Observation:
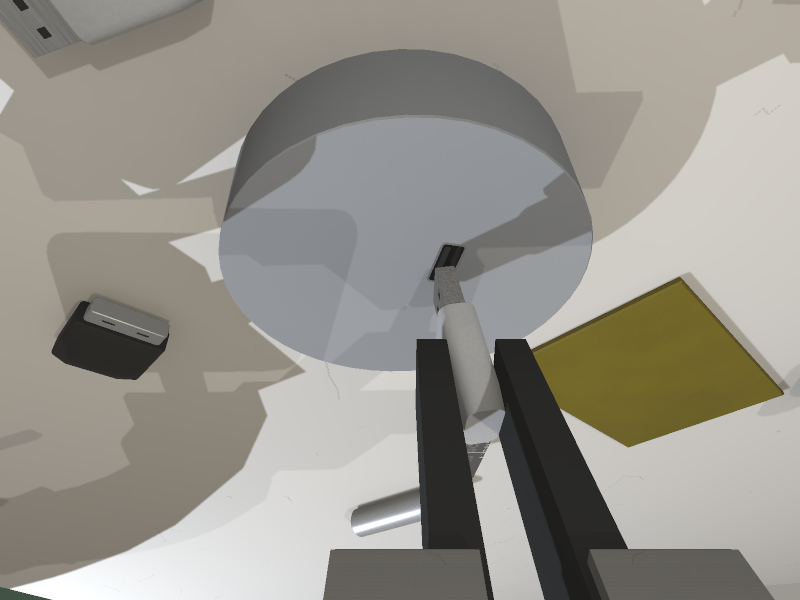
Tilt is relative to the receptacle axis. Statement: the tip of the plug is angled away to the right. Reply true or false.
false
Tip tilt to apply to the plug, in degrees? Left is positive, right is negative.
-6.5°
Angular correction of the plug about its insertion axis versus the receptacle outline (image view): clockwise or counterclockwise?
clockwise
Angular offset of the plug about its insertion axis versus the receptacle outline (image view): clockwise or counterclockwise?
counterclockwise
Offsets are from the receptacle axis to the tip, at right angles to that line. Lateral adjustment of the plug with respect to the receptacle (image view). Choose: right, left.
Right
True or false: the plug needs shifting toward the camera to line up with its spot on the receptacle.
True
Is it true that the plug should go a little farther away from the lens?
No
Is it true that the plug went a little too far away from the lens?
Yes
